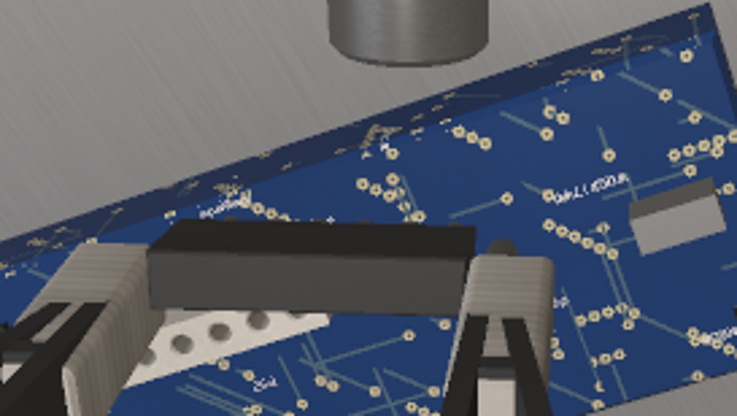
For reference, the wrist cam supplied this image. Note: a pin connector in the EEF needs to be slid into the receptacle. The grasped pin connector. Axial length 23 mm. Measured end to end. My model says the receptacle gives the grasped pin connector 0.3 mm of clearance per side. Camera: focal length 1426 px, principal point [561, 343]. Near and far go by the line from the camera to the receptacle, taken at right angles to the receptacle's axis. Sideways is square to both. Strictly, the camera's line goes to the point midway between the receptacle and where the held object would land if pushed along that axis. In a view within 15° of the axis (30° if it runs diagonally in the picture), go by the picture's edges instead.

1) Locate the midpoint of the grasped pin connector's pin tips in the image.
[343, 227]
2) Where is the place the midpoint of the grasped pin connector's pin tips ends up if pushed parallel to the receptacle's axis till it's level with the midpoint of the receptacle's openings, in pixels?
[346, 221]
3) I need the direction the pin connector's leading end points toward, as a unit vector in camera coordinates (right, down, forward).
[0.01, -0.32, 0.95]
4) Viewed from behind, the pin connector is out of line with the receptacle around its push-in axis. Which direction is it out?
Clockwise
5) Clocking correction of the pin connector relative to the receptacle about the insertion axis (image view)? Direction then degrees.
CCW 21 deg
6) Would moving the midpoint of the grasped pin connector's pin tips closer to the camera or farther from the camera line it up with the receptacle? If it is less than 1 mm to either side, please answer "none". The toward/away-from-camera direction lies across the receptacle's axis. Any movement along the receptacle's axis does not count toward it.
farther
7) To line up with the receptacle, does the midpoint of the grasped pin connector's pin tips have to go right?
no
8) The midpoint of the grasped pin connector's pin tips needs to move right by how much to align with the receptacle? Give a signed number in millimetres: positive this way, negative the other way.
-8
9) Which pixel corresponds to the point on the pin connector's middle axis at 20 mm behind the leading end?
[312, 275]
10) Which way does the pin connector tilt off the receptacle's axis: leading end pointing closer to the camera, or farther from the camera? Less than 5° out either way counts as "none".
farther
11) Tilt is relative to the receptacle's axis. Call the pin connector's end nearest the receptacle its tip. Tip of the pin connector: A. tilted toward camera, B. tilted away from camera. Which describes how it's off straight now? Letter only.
B
